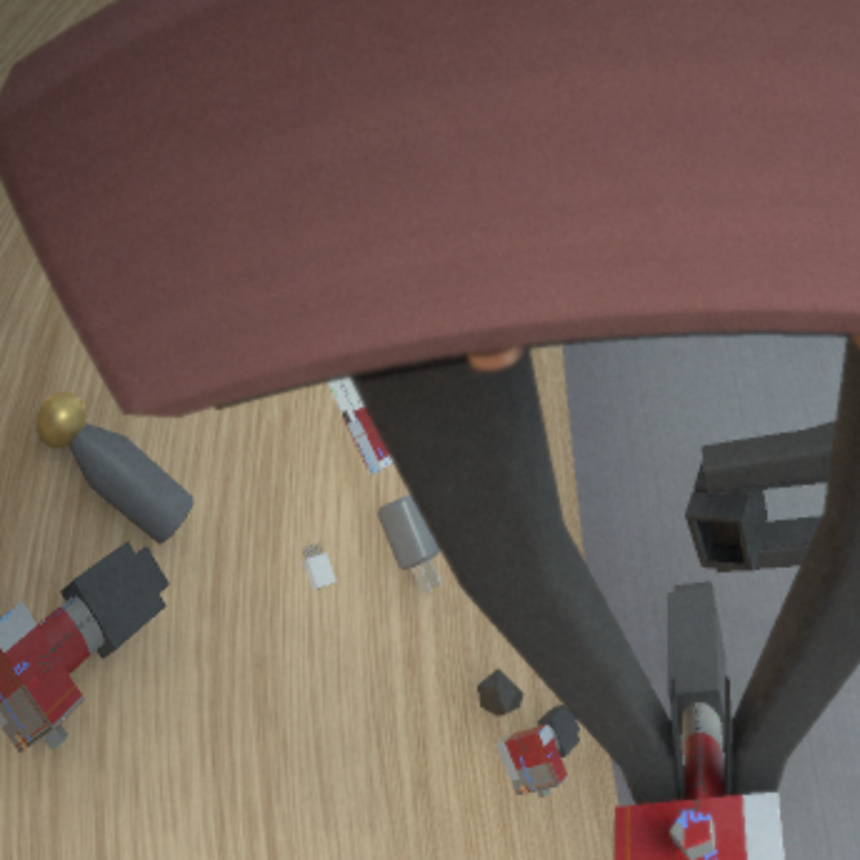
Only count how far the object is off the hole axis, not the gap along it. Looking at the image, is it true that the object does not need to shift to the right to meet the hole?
No
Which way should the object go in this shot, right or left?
It should go right.
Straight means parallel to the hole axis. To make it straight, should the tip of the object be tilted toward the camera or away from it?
The tip should be tilted 10° toward the camera.
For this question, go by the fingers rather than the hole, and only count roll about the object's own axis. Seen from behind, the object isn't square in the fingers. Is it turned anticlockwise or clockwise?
anticlockwise
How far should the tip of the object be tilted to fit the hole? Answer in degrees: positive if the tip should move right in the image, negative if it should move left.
+13°
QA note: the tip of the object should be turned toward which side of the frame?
Right
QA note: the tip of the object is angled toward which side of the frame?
Left
